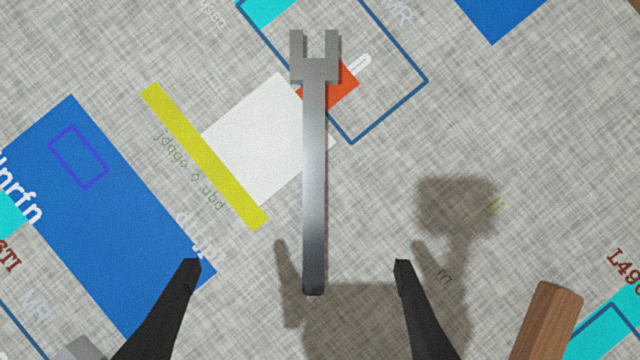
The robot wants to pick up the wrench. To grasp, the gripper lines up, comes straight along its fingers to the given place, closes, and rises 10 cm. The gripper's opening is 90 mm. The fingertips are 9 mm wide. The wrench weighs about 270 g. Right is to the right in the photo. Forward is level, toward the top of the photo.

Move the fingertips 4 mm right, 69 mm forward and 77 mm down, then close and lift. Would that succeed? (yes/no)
no

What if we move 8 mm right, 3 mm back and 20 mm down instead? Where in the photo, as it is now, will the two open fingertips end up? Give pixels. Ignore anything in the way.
(229, 259) and (400, 260)

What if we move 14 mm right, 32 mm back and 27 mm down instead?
(244, 308) and (408, 309)
